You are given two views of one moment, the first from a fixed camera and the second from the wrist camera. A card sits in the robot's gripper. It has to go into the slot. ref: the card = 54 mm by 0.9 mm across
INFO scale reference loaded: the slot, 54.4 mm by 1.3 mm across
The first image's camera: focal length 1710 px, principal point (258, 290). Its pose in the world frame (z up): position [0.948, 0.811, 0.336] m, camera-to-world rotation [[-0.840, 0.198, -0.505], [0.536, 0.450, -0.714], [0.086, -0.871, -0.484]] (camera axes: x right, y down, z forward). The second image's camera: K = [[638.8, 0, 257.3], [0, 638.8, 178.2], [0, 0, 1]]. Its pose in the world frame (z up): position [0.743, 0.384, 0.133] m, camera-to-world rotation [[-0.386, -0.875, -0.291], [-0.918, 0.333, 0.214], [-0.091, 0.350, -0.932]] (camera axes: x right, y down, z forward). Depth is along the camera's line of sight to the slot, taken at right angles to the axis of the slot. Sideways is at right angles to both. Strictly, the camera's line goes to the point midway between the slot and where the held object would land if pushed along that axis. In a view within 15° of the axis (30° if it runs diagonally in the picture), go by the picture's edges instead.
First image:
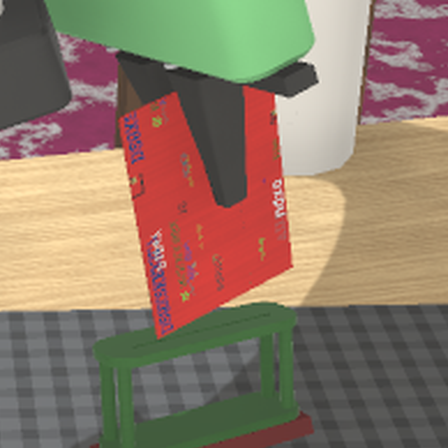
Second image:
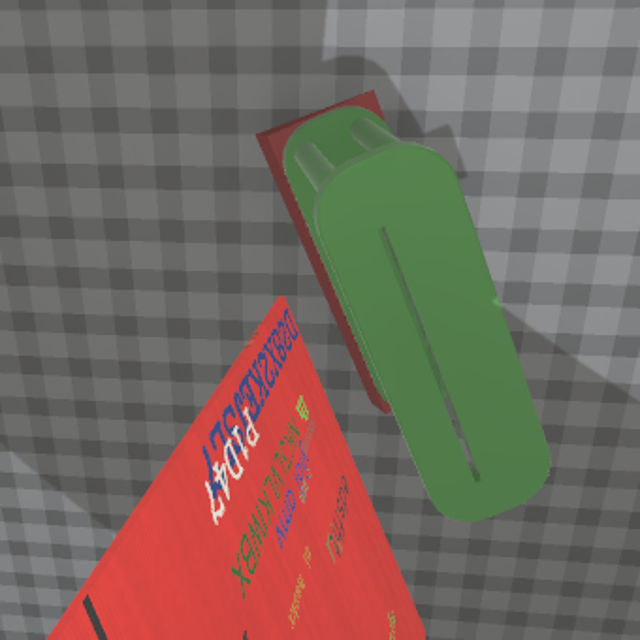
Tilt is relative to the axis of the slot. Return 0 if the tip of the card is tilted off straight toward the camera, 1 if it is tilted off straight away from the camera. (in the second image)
1

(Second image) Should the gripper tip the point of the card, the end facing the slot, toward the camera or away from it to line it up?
Toward the camera

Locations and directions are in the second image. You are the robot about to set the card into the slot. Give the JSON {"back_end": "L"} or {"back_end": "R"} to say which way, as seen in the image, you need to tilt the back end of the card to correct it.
{"back_end": "R"}

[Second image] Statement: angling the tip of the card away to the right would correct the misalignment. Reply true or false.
false

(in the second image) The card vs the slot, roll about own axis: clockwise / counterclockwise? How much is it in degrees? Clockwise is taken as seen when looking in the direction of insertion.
1 degree counterclockwise
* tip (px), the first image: (226, 302)
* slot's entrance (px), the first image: (202, 330)
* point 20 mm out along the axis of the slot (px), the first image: (200, 274)
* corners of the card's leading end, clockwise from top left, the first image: (160, 336), (288, 268), (289, 269), (162, 337)
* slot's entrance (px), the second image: (433, 363)
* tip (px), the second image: (352, 464)
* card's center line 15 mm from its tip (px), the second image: (340, 532)
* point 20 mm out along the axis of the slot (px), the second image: (485, 442)
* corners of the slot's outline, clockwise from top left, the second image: (379, 235), (386, 231), (480, 475), (474, 478)
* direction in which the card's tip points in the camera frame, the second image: [0.24, -0.14, 0.96]
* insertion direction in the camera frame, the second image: [-0.11, -0.27, 0.96]
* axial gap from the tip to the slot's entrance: 15.6 mm
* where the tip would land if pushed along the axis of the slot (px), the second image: (329, 400)
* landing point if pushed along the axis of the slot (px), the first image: (227, 346)

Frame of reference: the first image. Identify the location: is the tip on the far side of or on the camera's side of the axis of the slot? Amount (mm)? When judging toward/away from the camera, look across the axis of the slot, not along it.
16.8 mm to the camera's side

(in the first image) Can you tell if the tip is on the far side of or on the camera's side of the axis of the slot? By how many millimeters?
16.8 mm to the camera's side
